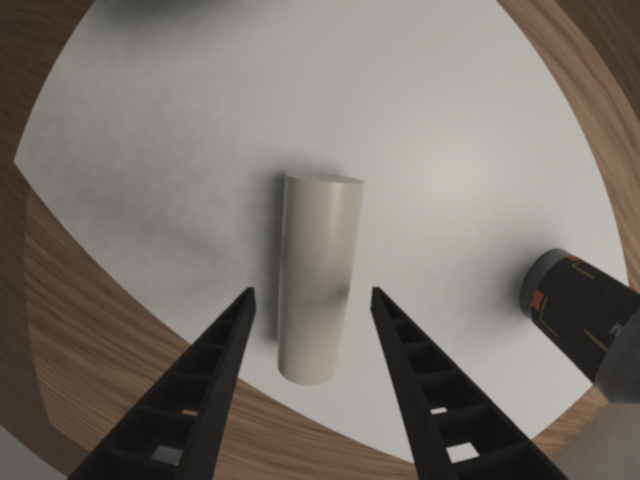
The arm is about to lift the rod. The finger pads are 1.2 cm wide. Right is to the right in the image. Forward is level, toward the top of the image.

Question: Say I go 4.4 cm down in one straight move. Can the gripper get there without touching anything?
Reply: No.
